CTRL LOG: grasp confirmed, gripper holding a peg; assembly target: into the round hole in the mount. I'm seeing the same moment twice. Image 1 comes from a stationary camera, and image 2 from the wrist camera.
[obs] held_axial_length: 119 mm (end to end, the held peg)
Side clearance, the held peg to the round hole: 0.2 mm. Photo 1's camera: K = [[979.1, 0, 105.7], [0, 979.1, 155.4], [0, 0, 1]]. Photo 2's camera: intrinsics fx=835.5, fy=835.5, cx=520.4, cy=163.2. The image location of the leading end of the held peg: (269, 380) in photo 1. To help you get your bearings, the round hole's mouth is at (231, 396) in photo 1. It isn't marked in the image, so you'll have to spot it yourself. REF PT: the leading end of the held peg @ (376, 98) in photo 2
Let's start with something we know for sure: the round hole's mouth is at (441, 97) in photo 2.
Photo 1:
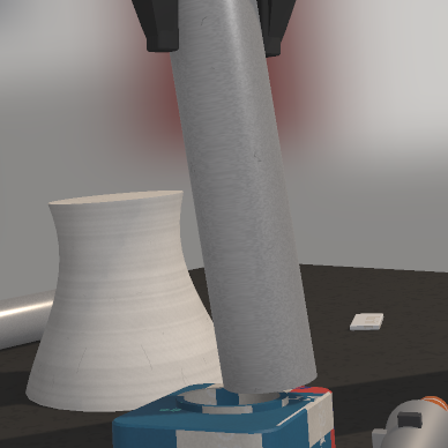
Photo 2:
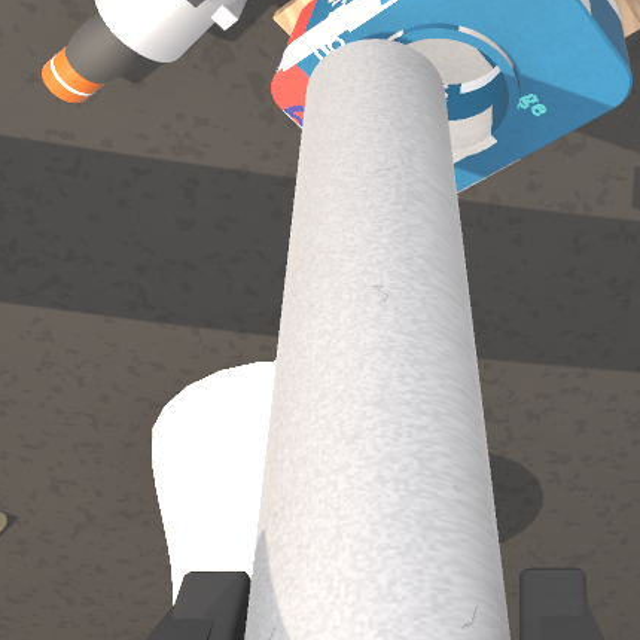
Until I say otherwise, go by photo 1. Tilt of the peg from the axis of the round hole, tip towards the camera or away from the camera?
Away
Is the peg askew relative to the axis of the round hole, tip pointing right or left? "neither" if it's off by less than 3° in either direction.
Right
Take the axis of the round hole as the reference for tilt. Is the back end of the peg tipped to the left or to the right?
left
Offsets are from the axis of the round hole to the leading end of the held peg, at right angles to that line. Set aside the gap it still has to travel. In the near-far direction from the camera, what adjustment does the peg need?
Move it nearer the camera.
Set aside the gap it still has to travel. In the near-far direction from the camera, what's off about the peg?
It's too far from the camera.
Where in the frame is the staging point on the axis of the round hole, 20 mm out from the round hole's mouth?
(227, 328)
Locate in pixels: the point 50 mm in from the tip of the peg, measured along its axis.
(243, 217)
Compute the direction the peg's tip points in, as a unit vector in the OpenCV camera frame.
[0.16, 0.99, 0.00]
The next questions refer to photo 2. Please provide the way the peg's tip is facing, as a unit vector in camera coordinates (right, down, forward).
[-0.14, -0.62, 0.77]
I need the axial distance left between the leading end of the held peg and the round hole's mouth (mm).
3.4 mm
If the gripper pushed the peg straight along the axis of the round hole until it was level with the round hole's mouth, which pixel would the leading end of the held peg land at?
(378, 89)
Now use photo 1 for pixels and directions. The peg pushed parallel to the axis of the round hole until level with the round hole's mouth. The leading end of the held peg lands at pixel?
(270, 391)
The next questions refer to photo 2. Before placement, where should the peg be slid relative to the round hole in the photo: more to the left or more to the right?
It should be slid more to the right.
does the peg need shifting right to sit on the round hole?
yes
